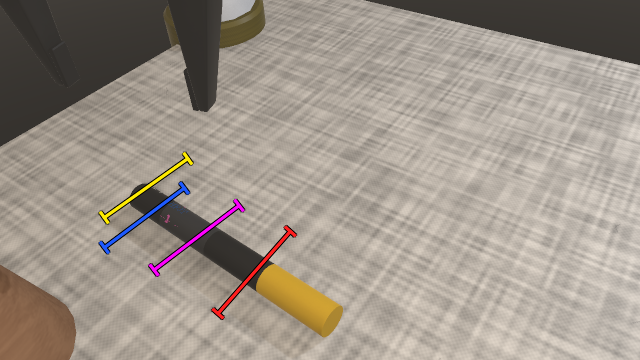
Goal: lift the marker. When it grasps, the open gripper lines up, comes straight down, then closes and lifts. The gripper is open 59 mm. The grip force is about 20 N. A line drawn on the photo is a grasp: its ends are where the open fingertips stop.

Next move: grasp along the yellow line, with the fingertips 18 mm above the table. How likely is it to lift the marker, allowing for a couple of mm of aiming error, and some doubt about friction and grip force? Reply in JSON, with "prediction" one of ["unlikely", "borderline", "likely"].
{"prediction": "unlikely"}
